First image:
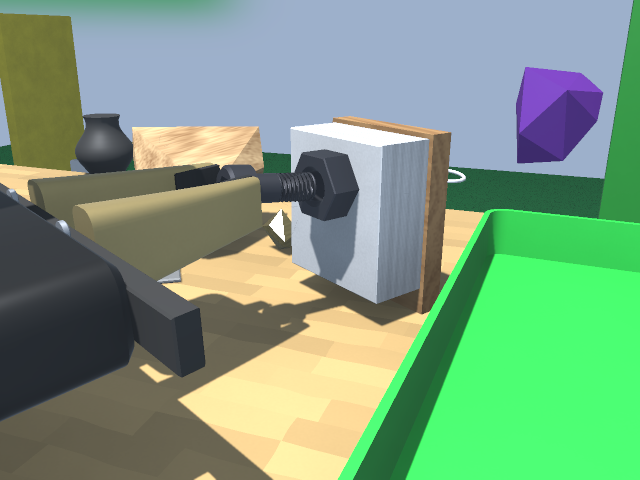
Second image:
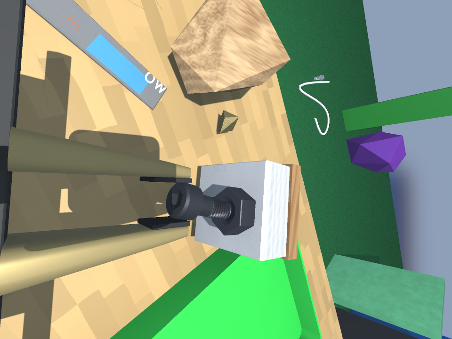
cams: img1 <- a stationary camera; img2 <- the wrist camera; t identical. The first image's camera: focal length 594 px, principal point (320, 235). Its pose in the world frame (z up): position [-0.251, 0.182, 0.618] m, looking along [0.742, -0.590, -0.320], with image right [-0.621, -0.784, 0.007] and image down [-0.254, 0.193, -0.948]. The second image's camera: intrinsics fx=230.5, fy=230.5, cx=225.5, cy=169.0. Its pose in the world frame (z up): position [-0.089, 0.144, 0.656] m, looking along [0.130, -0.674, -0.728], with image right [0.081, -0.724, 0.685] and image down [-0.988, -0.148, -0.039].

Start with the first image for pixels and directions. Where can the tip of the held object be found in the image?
(309, 186)

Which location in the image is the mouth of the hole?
(311, 186)

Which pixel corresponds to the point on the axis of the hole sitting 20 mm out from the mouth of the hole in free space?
(262, 195)

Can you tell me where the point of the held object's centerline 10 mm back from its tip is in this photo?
(283, 187)

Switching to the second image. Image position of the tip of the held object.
(224, 210)

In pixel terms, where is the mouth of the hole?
(225, 210)

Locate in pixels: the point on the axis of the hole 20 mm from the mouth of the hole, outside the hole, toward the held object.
(193, 209)

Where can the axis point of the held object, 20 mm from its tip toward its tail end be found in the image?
(195, 203)

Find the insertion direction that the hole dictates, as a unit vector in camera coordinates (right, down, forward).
[0.72, 0.15, 0.67]

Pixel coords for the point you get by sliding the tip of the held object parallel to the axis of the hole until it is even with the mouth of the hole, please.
(225, 210)

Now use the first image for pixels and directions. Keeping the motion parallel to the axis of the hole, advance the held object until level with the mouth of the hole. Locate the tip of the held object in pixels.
(311, 186)

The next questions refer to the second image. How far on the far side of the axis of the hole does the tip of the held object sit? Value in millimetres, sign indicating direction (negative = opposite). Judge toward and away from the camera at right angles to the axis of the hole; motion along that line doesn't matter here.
-0.2

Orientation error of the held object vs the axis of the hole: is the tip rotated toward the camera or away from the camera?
Away

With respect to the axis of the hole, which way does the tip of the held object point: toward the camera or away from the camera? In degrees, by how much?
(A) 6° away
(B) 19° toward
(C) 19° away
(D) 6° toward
A

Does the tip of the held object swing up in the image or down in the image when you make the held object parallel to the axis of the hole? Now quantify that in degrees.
Up, 7°

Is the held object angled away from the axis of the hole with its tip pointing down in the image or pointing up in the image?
Down

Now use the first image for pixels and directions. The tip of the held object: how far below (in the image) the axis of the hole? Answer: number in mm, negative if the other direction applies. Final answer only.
-0.2

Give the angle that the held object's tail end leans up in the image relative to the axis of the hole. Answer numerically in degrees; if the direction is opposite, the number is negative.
7

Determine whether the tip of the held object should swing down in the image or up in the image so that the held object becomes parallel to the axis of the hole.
Up
